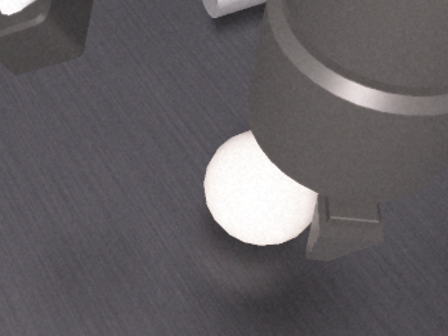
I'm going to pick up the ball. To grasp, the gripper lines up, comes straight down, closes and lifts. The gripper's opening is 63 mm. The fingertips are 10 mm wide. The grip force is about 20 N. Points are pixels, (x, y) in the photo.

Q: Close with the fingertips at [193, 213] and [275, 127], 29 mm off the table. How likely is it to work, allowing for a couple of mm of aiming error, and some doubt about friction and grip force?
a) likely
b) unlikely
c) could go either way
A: c
